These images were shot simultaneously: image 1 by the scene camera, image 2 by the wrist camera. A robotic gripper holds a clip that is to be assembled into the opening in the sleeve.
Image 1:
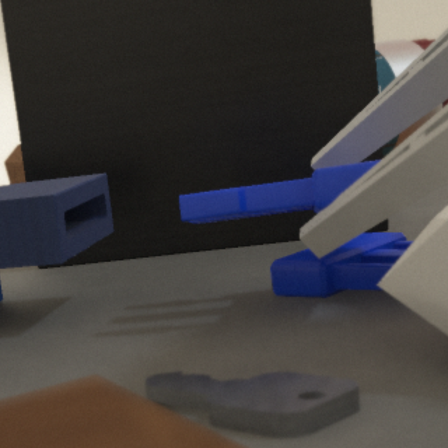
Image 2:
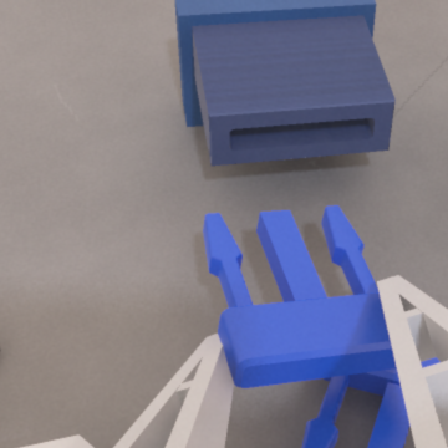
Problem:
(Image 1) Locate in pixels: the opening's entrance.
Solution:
(87, 215)

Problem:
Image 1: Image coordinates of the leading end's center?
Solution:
(187, 210)

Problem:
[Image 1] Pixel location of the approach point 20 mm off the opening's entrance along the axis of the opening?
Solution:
(171, 206)

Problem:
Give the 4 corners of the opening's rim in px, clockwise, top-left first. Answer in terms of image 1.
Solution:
(63, 212), (104, 192), (107, 217), (67, 240)

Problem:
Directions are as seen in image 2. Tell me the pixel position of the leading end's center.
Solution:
(272, 218)

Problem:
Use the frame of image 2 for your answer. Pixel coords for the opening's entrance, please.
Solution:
(302, 134)

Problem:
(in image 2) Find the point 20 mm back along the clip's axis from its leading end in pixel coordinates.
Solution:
(300, 287)

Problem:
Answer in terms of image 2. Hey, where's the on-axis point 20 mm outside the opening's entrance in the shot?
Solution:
(319, 194)

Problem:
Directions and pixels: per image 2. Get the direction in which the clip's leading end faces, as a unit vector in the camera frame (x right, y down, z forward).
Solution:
[-0.32, -0.74, 0.60]

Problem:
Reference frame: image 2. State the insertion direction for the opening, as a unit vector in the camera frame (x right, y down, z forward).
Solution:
[-0.20, -0.76, 0.61]

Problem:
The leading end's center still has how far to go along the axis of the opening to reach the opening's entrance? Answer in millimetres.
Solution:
26 mm

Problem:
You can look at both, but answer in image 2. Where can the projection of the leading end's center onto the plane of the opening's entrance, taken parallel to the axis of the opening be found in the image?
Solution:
(254, 138)

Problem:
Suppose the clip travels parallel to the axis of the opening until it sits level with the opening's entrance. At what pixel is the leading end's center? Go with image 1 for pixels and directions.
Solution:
(72, 222)

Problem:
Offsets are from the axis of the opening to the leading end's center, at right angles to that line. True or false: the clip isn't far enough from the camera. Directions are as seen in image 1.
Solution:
True

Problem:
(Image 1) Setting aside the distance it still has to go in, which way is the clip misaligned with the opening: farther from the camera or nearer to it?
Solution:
Nearer

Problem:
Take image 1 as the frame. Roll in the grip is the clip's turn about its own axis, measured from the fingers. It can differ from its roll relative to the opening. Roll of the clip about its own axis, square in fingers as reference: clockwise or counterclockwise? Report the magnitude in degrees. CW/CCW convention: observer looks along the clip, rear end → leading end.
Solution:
27° clockwise

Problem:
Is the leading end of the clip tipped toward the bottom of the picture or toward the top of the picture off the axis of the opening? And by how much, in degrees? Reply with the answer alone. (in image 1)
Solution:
2° down

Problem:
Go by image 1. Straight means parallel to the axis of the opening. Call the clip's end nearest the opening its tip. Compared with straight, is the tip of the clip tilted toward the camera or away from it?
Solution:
The tip is tilted 7° toward the camera.

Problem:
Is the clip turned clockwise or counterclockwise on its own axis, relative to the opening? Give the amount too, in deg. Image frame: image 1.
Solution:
9° clockwise

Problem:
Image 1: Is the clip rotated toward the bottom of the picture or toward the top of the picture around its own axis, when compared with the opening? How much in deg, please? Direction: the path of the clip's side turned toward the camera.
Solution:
9° up
